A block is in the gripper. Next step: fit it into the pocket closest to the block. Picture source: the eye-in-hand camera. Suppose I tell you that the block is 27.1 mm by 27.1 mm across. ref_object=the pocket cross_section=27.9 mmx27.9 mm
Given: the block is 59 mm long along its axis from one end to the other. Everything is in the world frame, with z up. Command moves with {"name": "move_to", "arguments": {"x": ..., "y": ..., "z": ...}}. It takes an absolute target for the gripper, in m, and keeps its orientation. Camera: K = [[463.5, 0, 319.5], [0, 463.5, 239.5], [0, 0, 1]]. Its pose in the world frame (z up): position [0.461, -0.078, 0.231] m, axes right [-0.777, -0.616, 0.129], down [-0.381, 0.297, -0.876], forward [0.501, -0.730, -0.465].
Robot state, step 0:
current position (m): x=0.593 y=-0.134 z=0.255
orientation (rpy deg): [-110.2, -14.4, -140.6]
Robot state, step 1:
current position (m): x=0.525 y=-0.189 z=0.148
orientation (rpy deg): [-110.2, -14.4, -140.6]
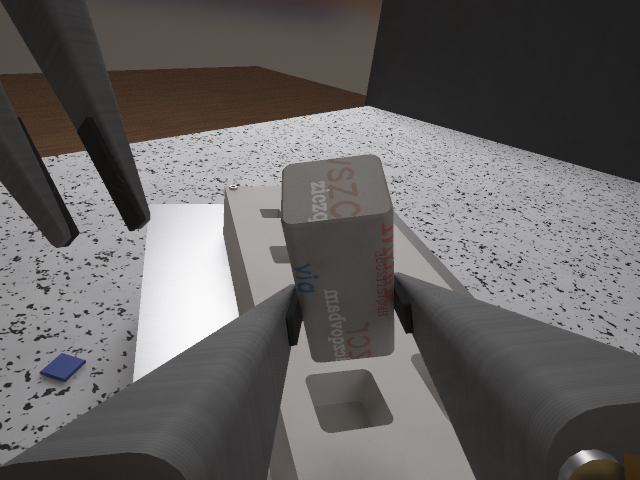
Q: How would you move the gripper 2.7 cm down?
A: {"name": "move_to", "arguments": {"x": 0.525, "y": -0.189, "z": 0.121}}
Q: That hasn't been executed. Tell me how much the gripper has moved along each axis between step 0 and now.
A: x=-0.068 y=-0.055 z=-0.107
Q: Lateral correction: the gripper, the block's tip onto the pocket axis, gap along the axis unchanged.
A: {"name": "move_to", "arguments": {"x": 0.521, "y": -0.192, "z": 0.148}}
